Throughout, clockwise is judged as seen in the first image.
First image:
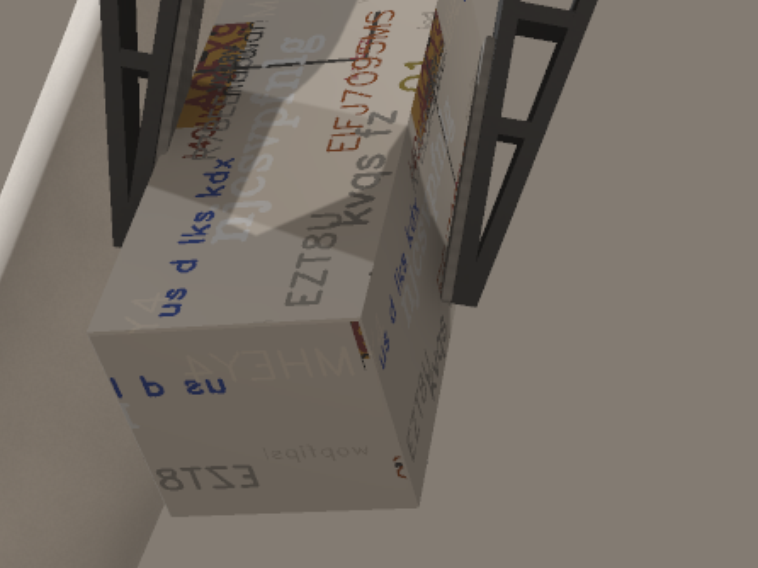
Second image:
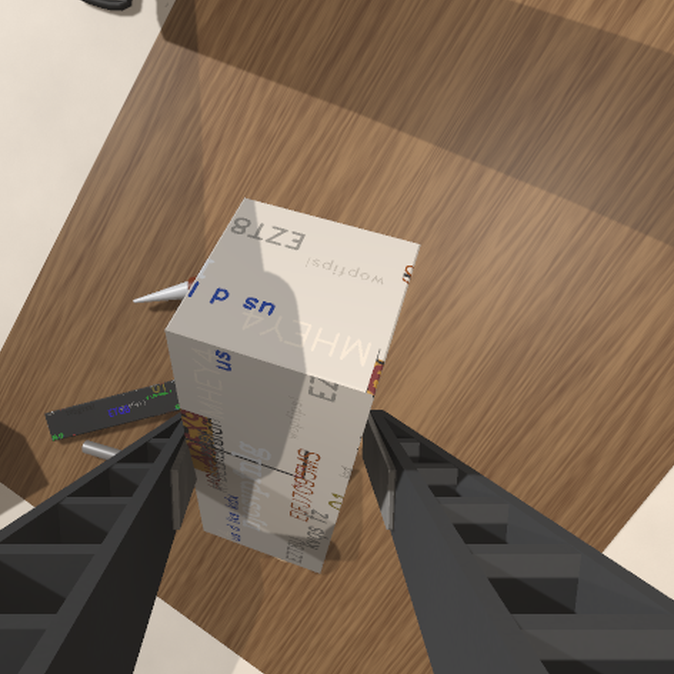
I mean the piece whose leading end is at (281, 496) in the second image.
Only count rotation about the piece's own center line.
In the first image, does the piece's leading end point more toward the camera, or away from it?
Toward

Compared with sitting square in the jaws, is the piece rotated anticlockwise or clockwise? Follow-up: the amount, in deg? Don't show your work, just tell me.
19° anticlockwise

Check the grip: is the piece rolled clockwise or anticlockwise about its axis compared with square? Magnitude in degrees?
19° anticlockwise
